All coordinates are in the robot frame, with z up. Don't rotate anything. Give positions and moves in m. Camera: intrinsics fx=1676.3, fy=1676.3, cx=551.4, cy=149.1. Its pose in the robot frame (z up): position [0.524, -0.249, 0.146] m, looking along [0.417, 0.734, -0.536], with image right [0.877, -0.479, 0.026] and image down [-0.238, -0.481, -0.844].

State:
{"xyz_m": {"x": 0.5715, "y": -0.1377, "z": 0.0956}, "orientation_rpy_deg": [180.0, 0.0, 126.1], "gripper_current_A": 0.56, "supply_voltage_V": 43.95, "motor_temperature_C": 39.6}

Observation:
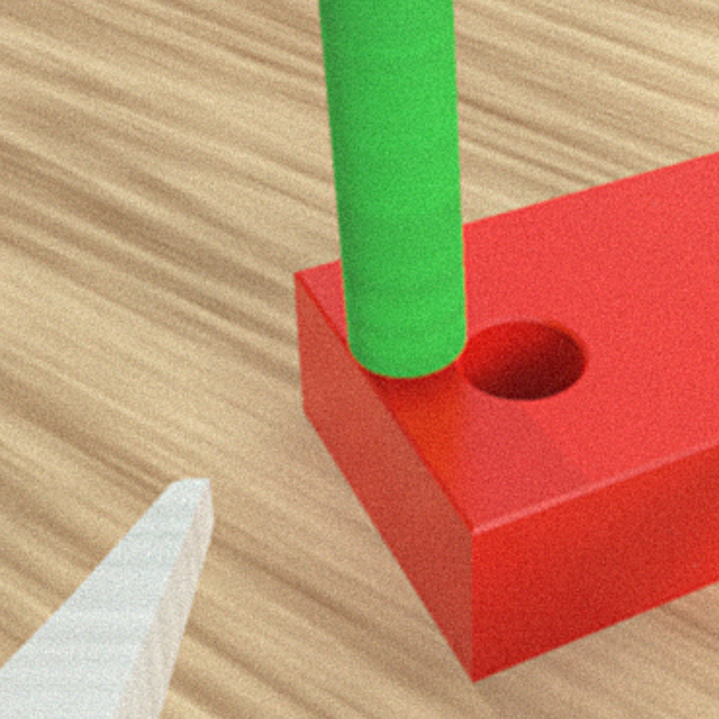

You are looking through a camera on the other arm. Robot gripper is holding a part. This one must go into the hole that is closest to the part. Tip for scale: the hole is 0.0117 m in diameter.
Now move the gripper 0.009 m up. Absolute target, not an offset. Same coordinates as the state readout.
{"x": 0.5715, "y": -0.1377, "z": 0.1046}
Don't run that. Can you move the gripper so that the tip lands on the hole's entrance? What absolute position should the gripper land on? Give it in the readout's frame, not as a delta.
{"x": 0.5809, "y": -0.1425, "z": 0.0942}
